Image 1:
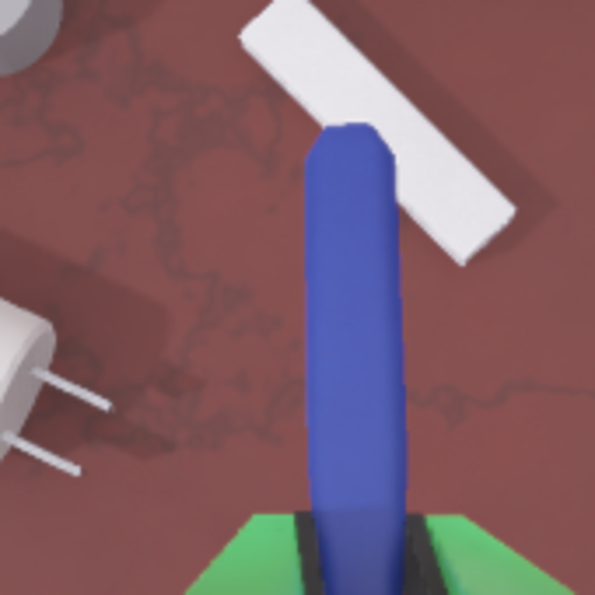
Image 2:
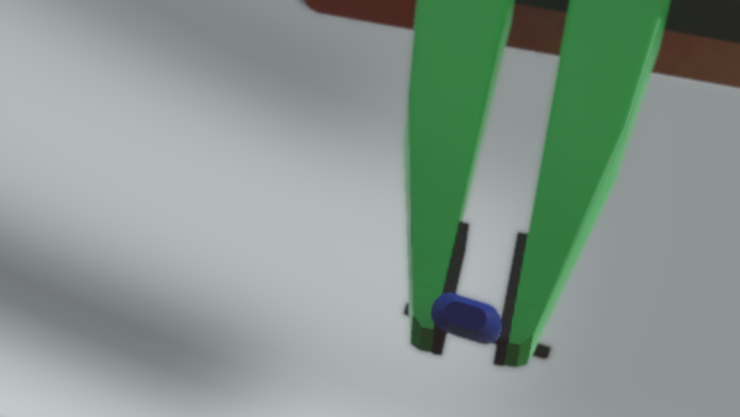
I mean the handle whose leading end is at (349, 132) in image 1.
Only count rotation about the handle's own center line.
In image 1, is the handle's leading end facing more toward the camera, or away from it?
Away
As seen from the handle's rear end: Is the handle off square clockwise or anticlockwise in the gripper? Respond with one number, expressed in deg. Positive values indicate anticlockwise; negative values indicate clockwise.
7
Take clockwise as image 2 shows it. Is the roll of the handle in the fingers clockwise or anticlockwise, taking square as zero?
Clockwise
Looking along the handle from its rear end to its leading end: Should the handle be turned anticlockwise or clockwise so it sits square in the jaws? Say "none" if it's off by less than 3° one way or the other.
Clockwise
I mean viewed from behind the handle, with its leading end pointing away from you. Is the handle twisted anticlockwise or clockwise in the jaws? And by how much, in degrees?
Anticlockwise, 7°
